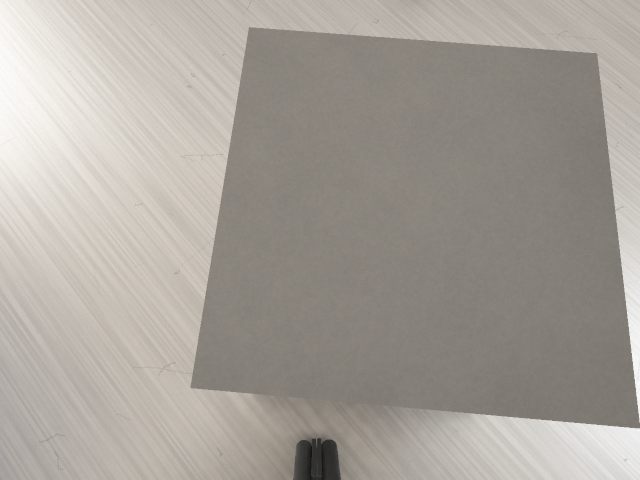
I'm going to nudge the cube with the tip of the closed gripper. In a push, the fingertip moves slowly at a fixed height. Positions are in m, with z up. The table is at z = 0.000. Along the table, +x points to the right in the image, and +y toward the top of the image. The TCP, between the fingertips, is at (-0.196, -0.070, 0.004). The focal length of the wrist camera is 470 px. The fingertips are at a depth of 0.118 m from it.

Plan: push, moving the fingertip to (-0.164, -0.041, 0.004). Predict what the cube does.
It slides, and turns counterclockwise by about 25° (seen from above).
